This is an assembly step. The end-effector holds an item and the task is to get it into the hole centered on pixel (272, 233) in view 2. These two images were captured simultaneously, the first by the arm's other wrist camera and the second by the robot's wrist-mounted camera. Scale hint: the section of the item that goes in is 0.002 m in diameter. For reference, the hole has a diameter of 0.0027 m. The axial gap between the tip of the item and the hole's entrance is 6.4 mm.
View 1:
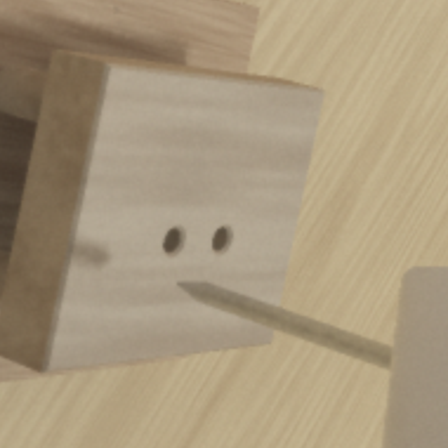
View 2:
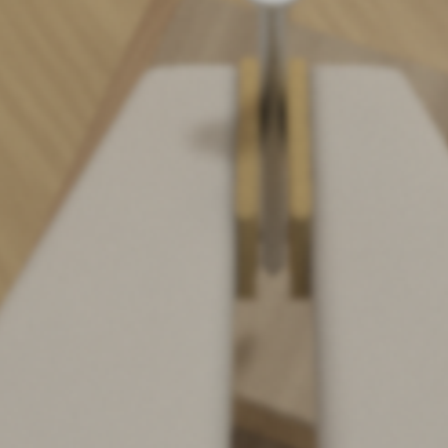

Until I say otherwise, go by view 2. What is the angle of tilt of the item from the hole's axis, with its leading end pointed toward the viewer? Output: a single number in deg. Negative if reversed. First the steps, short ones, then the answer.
Leading end at [273, 277]
30 mm back along its center line: [273, 115]
If it were straight, that would be at [273, 115]
The difference has a component of 0.0 px away from the viewer
At about 12.77 px/mm, that's 0.0 / 12.77 = 0.0 mm
Its back end leans asin(0.0 / 30) = 0° that way
Answer: 0

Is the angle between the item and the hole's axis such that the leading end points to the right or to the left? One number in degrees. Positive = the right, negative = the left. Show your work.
Leading end at [273, 277]
30 mm back along its center line: [273, 115]
If it were straight, that would be at [273, 115]
The difference has a component of 0.0 px to the left
At about 13.99 px/mm, that's 0.0 / 13.99 = 0.0 mm
Its back end leans asin(0.0 / 30) = 0° that way
Answer: 0

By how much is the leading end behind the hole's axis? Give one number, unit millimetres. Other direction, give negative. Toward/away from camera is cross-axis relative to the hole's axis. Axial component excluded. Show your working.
View 2: leading end at [273, 277], hole at [272, 233]
View 1: leading end at [177, 283], hole at [174, 241]
Let g be the gap along the axis, d the offset away from view 2's camera, and s the offset to the right in view 2
s ≈ 0.0 mm
In view 2 it looks -3.6 mm out along the axis: 0.39 g + 0.92 d = -3.6
In view 1 it looks 1.6 mm out along the axis: 0.79 g + 0.51 d + 0.34 s = 1.6
Solving: g = 6.3 mm, d = -6.6 mm
Answer: -6.6
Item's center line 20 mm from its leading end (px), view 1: [347, 343]
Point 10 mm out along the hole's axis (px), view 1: [251, 267]
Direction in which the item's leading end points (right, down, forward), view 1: [-0.84, -0.19, 0.51]
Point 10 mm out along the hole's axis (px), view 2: [272, 185]
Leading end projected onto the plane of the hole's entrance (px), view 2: [273, 305]
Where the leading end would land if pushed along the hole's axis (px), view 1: [128, 265]

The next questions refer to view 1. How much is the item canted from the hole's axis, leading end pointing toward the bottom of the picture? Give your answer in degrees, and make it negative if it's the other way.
0

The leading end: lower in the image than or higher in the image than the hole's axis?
Lower

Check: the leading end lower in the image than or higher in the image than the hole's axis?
Lower
